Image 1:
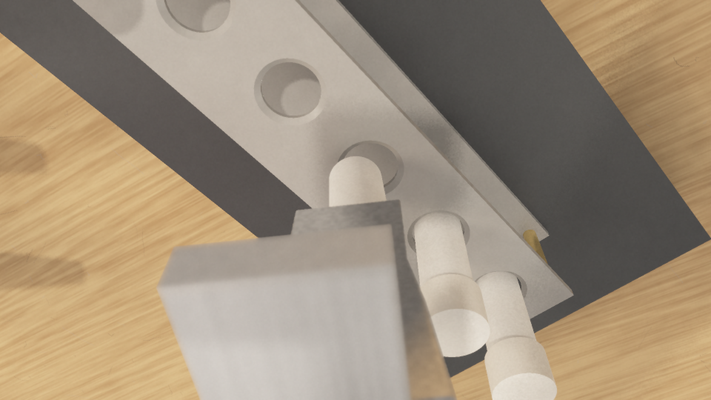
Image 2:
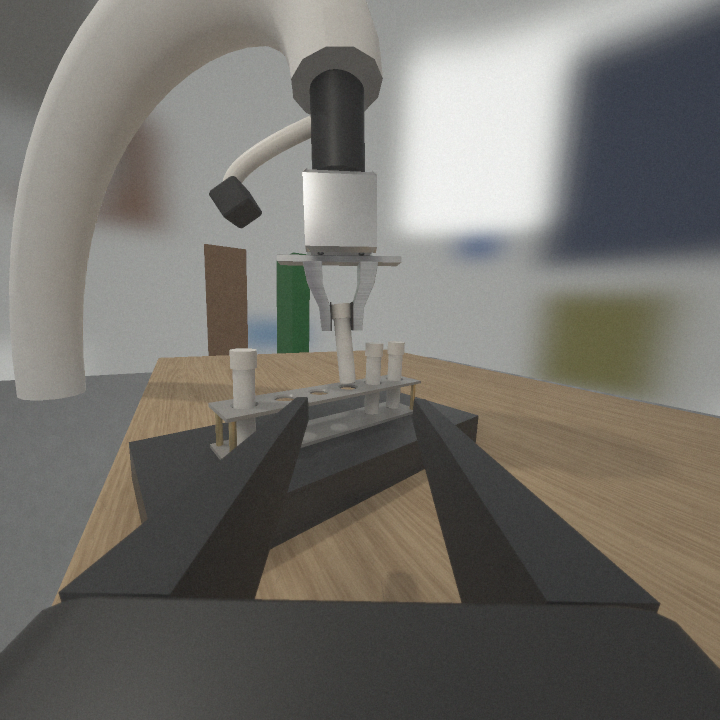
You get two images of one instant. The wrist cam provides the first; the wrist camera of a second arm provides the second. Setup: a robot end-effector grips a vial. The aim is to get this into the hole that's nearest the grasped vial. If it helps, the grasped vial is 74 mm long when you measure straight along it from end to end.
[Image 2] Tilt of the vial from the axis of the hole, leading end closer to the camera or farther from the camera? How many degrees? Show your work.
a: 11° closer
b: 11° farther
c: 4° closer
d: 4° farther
If it were straight, the vial would be seen about 76° from end-on
It's seen about 80° from end-on
Its back end leans 80 - 76 = 4° farther from the camera, so its leading end points closer to the camera
Answer: c

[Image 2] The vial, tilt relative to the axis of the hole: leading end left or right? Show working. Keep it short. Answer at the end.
Leading end at (348, 382)
50 mm back along its center line: (342, 330)
If it were straight, that would be at (349, 330)
The difference has a component of 6.9 px left
At about 1.08 px/mm, that's 6.9 / 1.08 = 6.4 mm
Its back end leans asin(6.4 / 50) = 7° that way, so its leading end points right
Answer: Right

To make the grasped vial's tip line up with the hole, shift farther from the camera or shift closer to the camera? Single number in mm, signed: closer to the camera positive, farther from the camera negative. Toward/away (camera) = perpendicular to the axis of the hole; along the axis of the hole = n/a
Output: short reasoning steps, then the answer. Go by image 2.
Image 2: leading end at (348, 382), hole at (348, 386)
Image 1: leading end at (355, 179), hole at (370, 169)
Let g be the gap along the axis, d the offset away from image 2's camera, and s the offset to the right in image 2
s ≈ -0.1 mm
In image 2 it looks 3.6 mm out along the axis: 0.97 g + 0.25 d = 3.6
In image 1 it looks -4.4 mm across the axis (right is positive): 1.0 d + 0.02 s = -4.4
Solving: g = 4.8 mm, d = -4.4 mm
Answer: -4.4

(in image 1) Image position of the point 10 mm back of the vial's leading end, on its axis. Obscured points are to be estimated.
(356, 194)

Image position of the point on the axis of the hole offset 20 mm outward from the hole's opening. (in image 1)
(370, 209)

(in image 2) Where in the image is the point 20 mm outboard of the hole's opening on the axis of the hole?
(348, 366)

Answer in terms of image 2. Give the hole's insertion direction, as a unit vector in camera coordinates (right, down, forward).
[-0.04, 0.99, 0.16]

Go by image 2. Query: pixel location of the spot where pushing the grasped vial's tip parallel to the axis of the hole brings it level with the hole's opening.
(347, 387)

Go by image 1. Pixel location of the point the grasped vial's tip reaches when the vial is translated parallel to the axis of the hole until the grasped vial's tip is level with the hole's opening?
(355, 170)
